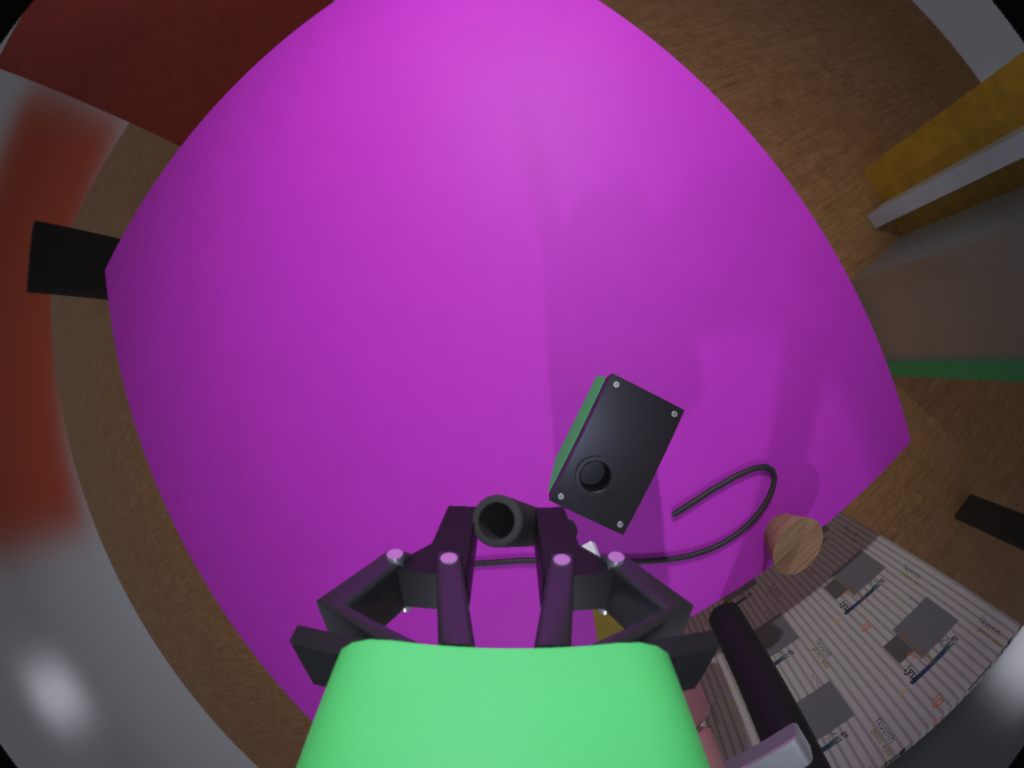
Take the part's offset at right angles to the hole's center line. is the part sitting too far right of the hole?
no

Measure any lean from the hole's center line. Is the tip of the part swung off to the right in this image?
Yes.

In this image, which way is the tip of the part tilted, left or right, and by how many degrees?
Right, 12 degrees

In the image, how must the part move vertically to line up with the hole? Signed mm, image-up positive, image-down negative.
+33.1 mm

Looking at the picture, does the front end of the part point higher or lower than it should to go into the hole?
lower
